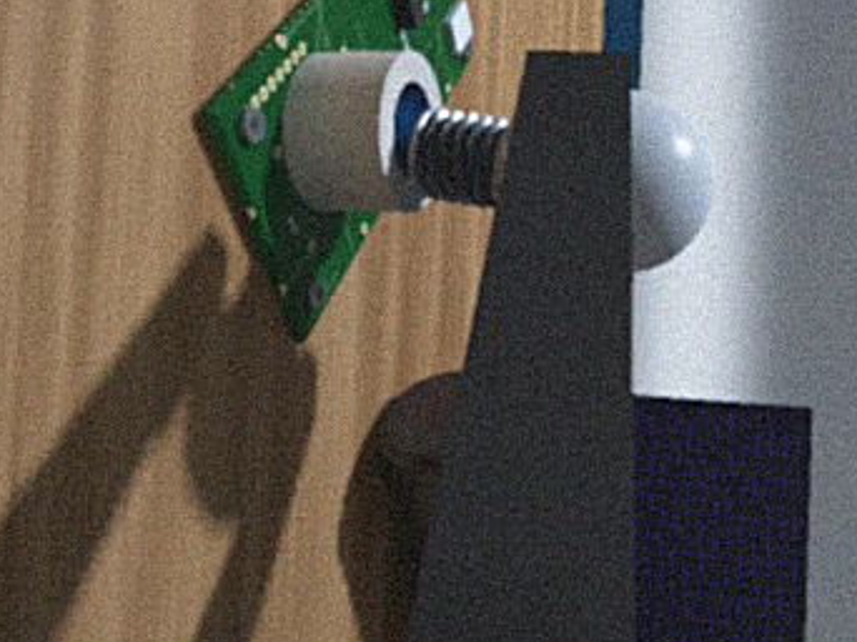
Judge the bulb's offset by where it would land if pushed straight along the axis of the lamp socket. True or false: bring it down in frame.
False
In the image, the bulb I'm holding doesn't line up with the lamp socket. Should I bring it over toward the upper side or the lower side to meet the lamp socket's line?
upper
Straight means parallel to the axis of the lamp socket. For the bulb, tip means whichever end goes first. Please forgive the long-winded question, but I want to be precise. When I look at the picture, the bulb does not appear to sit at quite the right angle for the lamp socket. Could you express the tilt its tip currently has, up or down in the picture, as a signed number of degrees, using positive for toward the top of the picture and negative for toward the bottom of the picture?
+8°
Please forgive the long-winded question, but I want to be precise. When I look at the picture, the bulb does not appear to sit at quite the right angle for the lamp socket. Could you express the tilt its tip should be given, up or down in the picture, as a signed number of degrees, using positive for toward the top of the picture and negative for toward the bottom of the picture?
-8°
